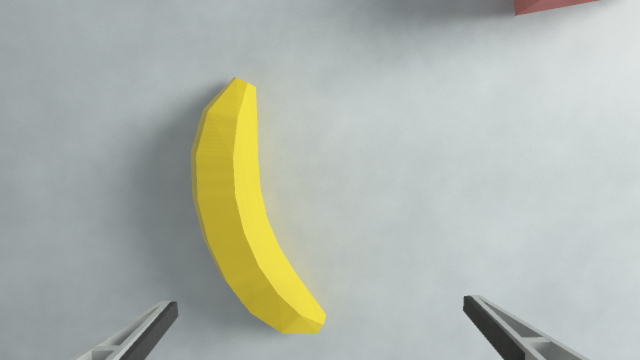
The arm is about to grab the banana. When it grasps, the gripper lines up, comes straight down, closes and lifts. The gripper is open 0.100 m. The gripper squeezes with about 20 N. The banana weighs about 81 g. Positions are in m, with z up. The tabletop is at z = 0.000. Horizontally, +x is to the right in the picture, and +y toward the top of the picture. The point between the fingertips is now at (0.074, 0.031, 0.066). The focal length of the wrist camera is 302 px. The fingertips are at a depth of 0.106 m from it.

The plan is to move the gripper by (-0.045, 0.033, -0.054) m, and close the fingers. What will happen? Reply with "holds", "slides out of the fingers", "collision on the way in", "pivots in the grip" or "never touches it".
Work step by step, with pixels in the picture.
Open fingertips: (134, 188) and (330, 184)
Their height above the table: 0.012 m
Way in: clear.
The fingers overlap it by 0.018 m from their tips.
Width at the pads: 0.034 m
Once gripped, the pads press on it head-on.
Weight: about 81 g
Center of mass: (246, 224), 0.019 m horizontally from the middle of where it's gripped
The pads can hold that.
Answer: holds
